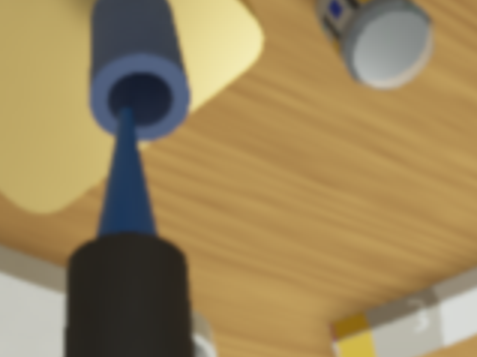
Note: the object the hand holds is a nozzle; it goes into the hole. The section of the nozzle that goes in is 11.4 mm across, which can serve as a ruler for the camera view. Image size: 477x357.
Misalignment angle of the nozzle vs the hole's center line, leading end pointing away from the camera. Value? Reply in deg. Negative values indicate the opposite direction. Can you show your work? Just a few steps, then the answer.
Leading end at (125, 111)
30 mm back along its center line: (127, 243)
If it were straight, that would be at (132, 215)
The difference has a component of 30.7 px farther from the camera
At about 4.75 px/mm, that's 30.7 / 4.75 = 6.5 mm
Its rear end leans asin(6.5 / 30) = 13° that way, so its leading end points closer to the camera
Final answer: -13
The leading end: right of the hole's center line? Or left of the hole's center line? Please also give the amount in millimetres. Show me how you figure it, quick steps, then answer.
Leading end at (125, 111), hole at (140, 100)
Gap along the axis ≈ 7.0 mm
Pushed straight in, it lands at (124, 92)
Its miss has a component of 15.4 px left
Scale that way ≈ 5.11 px/mm
Offset = 15.4 / 5.11 = 3.0 mm
Final answer: 3.0 mm left
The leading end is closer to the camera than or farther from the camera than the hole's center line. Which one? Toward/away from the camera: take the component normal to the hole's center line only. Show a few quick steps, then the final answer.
Leading end at (125, 111), hole at (140, 100)
Gap along the axis ≈ 7.0 mm
Pushed straight in, it lands at (124, 92)
Its miss has a component of 8.8 px closer to the camera
Scale that way ≈ 4.35 px/mm
Offset = 8.8 / 4.35 = 2.0 mm
Final answer: closer
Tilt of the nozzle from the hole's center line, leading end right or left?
right
